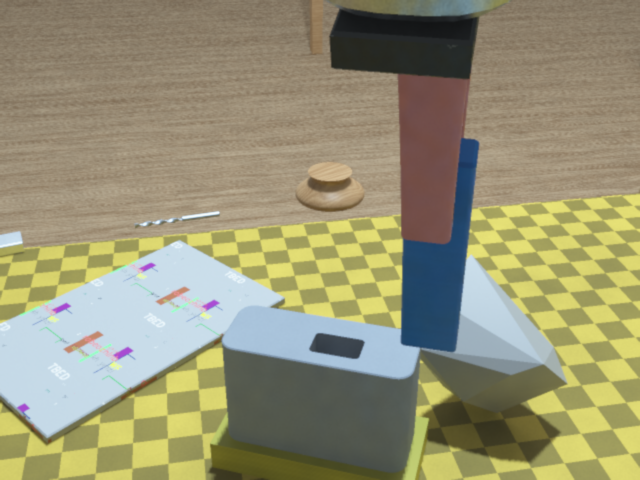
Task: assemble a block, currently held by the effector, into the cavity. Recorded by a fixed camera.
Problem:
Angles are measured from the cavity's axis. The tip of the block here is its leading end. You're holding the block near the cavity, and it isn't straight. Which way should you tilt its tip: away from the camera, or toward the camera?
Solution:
toward
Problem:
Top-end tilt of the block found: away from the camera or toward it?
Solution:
The top end is tilted 18° toward the camera.
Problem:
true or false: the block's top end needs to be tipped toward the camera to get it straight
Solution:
false
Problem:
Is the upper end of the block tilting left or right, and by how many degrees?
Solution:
Left, 2 degrees
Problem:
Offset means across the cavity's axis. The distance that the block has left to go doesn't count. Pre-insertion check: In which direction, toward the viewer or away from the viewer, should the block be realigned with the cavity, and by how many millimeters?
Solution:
Away from the viewer, 17.3 mm
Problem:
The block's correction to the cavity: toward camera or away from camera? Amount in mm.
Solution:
Away from camera, 17.3 mm.
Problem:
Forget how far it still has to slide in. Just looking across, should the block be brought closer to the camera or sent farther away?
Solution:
farther away
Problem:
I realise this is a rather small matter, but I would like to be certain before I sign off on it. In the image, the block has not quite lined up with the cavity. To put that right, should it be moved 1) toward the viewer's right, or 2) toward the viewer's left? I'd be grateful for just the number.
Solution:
2
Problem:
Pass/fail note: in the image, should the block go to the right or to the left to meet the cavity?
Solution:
To the left
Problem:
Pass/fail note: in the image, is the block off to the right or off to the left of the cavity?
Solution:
Off to the right
